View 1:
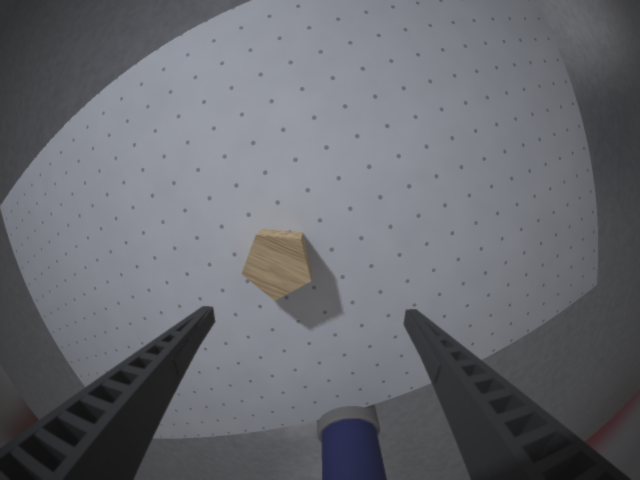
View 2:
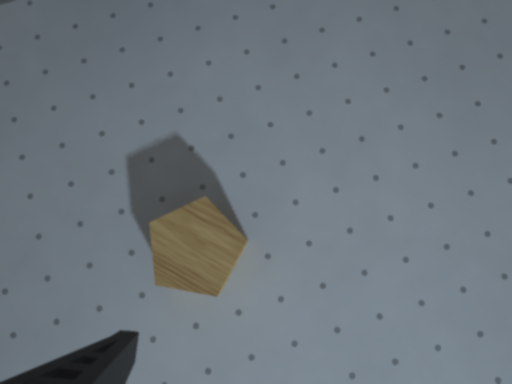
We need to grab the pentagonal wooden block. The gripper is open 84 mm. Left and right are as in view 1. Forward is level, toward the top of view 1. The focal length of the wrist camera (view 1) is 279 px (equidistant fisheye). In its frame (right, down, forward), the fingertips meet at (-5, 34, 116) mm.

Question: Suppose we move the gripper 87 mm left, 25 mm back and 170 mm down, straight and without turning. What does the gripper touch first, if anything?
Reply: The pentagonal wooden block

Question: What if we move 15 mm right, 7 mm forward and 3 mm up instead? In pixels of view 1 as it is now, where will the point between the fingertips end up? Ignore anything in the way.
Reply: (345, 307)

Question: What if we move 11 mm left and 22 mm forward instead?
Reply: (279, 270)

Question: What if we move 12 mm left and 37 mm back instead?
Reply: (285, 381)

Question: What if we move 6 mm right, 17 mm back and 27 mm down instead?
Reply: (321, 321)
